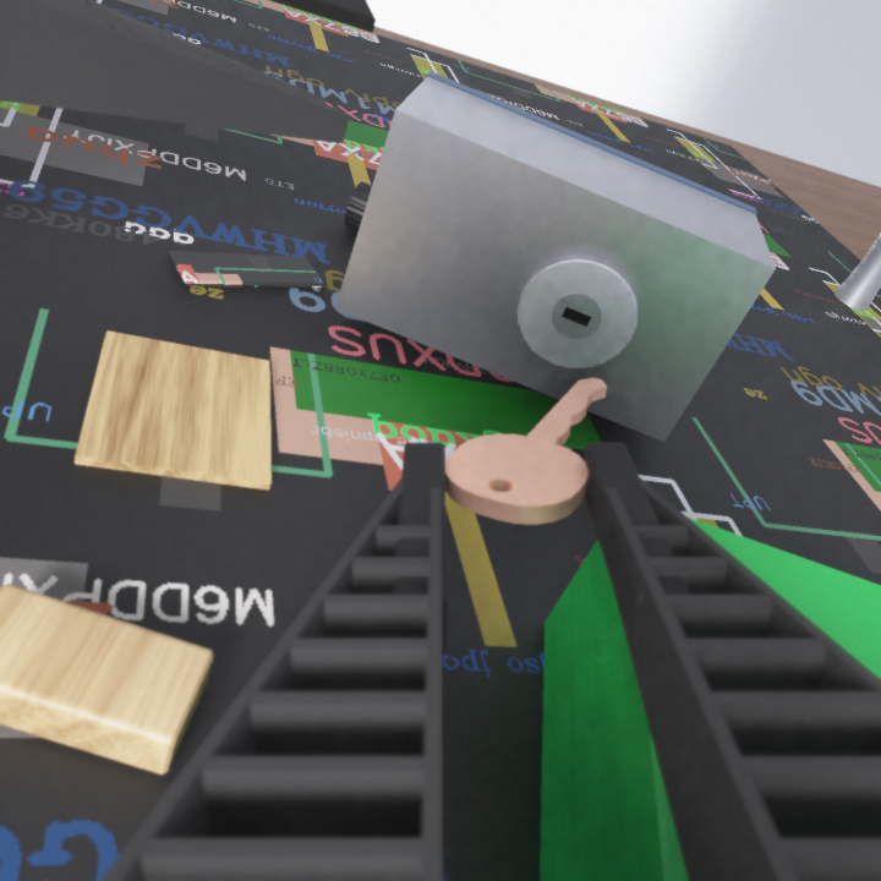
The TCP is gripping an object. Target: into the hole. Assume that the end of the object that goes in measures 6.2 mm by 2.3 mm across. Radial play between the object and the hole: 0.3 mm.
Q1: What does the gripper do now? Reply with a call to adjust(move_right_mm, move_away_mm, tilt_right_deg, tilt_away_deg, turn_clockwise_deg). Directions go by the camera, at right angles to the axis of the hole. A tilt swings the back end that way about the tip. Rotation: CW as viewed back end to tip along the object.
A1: adjust(-5.8, 1.9, 16, 7, 19)
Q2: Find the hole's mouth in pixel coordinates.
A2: (576, 316)
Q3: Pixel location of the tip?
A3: (596, 383)
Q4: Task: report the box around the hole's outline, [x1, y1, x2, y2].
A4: [561, 306, 591, 327]
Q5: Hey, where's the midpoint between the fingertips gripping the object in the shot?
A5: (513, 464)
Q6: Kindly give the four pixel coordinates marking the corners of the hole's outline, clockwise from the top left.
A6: (566, 306), (591, 316), (586, 327), (561, 316)
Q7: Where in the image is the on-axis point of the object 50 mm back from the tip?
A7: (503, 490)
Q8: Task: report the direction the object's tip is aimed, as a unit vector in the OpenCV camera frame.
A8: [0.45, -0.40, 0.80]
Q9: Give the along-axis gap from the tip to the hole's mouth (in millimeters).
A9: 35.8 mm
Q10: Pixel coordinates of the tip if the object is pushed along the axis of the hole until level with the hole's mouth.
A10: (601, 311)
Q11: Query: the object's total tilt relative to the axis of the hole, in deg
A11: 18 degrees
